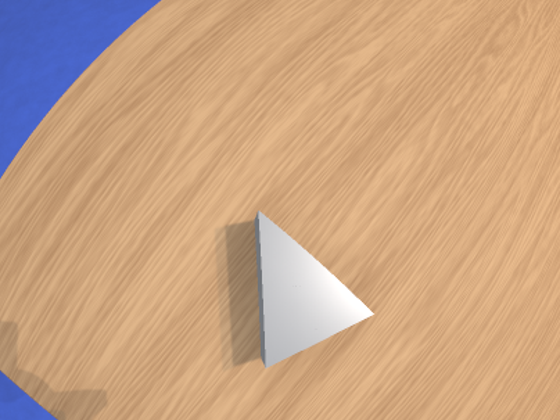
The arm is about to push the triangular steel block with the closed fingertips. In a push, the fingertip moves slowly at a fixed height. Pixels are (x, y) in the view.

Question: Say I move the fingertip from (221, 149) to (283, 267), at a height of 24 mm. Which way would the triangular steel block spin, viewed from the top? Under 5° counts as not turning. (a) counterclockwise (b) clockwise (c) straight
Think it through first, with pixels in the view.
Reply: In the view, it goes mostly down.
The center of mass is at (296, 296).
The push's line passes through the center of mass.
Pushing down, through the center of mass, slides it with almost no turn.
Answer: c
